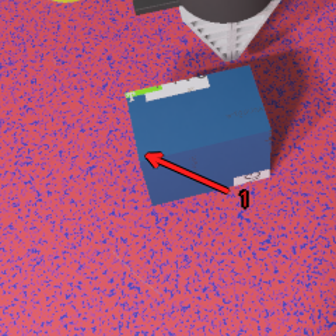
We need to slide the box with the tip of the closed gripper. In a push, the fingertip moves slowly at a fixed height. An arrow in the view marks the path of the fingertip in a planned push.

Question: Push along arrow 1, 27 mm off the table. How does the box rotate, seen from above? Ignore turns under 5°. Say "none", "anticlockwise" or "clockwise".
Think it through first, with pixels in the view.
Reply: The push goes from (226, 190) to (148, 155).
In the view, it goes mostly left.
The center of mass is at (200, 136).
The push's line passes below the center of mass.
Pushing left, below the center of mass, turns it clockwise.
Answer: clockwise
